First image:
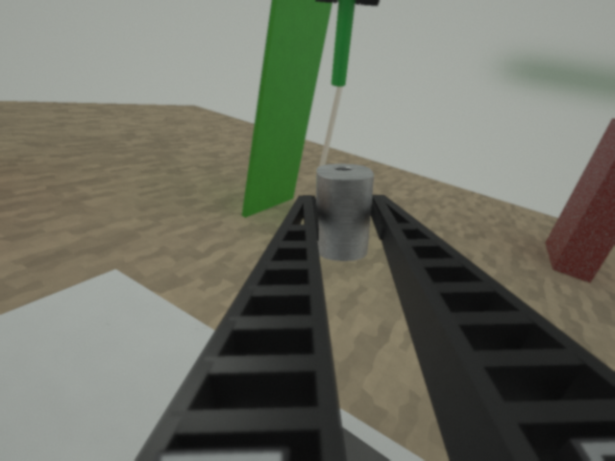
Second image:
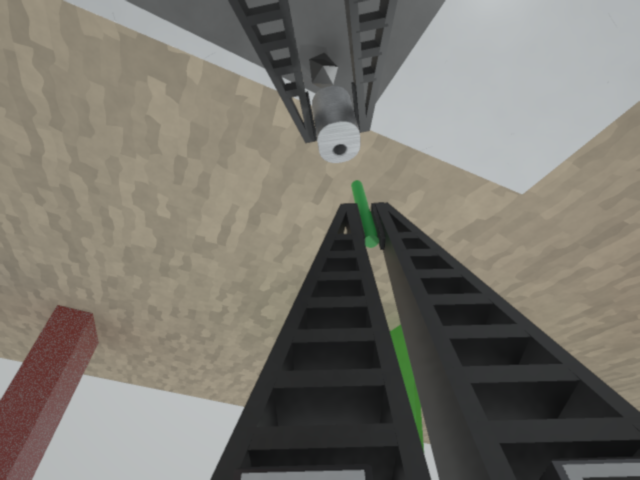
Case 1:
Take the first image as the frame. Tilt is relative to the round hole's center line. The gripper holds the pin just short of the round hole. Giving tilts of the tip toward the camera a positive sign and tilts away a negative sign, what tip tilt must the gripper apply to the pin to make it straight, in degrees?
+19°
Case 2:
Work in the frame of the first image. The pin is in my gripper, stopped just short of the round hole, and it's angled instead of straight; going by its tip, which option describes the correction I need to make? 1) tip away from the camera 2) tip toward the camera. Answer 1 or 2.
2
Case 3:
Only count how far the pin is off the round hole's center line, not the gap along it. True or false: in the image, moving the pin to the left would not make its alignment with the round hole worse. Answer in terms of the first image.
False
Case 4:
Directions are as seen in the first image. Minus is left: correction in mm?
3.0 mm
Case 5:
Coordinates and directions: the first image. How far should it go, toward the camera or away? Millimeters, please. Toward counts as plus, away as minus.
-3.9 mm
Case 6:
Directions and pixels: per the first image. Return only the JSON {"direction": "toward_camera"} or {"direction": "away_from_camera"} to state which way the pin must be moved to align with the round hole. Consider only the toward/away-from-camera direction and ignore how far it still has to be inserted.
{"direction": "away_from_camera"}
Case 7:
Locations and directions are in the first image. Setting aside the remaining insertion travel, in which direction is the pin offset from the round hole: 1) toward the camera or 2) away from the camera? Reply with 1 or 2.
1
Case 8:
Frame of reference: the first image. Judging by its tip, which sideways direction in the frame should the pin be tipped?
Right
